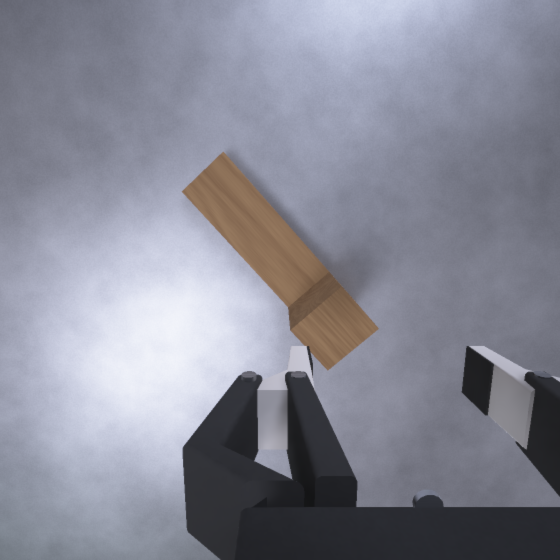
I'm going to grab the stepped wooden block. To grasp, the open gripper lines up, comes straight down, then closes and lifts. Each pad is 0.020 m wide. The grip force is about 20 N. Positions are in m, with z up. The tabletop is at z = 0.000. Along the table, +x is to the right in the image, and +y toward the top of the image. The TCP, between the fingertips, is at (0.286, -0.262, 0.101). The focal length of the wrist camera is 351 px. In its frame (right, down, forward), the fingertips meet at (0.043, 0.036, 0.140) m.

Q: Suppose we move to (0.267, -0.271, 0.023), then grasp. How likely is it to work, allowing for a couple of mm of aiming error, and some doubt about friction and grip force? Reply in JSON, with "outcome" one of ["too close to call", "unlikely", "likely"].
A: {"outcome": "too close to call"}
